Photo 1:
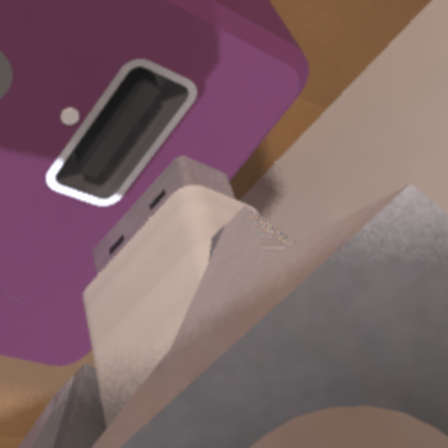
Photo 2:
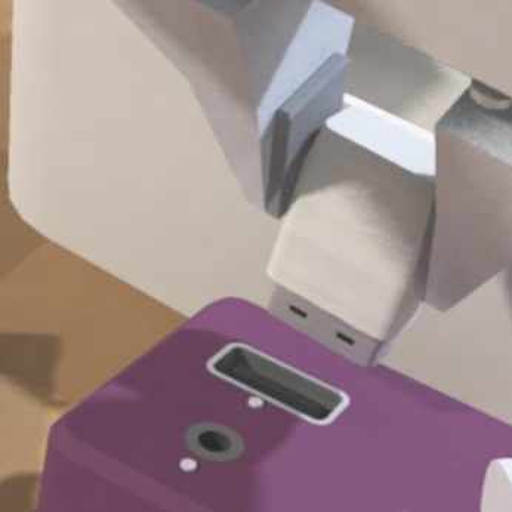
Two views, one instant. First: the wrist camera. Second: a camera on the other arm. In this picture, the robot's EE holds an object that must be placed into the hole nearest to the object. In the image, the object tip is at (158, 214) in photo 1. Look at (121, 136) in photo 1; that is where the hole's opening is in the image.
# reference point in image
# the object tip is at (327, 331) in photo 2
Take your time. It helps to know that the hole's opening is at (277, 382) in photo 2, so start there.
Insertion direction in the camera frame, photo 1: [-0.33, -0.64, 0.69]

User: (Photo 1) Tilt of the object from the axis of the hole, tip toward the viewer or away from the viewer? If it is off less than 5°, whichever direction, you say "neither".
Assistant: neither

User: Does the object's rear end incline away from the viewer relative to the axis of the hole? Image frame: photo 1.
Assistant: Yes
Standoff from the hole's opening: 8.1 mm
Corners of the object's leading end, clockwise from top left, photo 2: (263, 311), (288, 292), (391, 351), (368, 372)

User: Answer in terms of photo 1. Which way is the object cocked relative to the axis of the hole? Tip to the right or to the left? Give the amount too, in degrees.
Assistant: Right, 3°

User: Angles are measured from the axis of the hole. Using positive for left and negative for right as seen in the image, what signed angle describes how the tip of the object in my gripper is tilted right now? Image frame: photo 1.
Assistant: -3°

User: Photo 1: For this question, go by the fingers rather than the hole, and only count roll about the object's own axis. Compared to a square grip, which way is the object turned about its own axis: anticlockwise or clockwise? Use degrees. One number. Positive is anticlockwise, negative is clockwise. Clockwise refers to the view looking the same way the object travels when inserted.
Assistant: +1
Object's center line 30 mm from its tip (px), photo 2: (396, 150)

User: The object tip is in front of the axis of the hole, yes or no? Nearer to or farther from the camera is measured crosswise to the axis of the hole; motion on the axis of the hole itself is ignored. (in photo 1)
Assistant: No

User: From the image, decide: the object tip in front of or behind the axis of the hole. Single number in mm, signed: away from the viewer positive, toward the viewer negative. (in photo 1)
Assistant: +6.2

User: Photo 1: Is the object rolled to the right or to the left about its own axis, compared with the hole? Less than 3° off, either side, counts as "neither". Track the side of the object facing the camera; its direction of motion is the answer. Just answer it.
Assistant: neither
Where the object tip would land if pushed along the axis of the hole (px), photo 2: (314, 376)
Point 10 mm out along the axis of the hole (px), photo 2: (293, 325)
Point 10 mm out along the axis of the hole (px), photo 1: (139, 190)
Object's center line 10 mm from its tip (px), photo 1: (176, 279)
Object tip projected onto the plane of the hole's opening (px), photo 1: (143, 170)
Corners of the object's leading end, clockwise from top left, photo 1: (179, 152), (230, 174), (140, 270), (88, 253)

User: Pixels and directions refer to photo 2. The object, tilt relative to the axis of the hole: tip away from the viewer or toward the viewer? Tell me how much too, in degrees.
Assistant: Away, 1°

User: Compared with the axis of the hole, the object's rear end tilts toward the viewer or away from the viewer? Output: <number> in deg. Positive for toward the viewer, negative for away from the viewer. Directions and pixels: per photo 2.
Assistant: +1

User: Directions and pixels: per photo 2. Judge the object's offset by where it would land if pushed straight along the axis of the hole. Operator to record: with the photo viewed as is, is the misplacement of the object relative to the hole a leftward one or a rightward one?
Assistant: Rightward

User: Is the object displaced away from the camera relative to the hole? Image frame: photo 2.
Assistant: Yes
